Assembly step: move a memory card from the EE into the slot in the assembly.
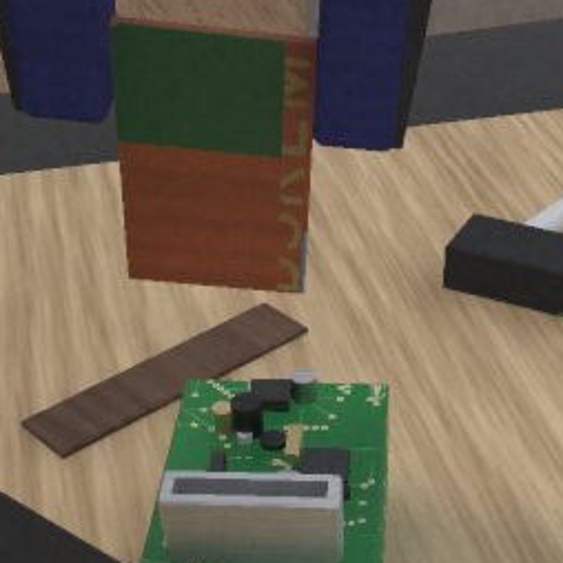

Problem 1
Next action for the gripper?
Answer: Tilt the memory card's back end 5.6 degrees left, pivoting on its leading end. Twist it 2.8 degrees clockwise, as seen from its back end. Move the memory card 1 mm right and 4 mm away from the camera. Then guide it straight in.
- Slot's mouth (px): (250, 487)
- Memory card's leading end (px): (217, 283)
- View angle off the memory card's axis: 59.8 degrees

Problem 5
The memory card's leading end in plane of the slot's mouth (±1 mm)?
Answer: No
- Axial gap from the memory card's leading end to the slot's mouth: 40 mm
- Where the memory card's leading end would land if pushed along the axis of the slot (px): (244, 505)
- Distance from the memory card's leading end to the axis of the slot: 5 mm
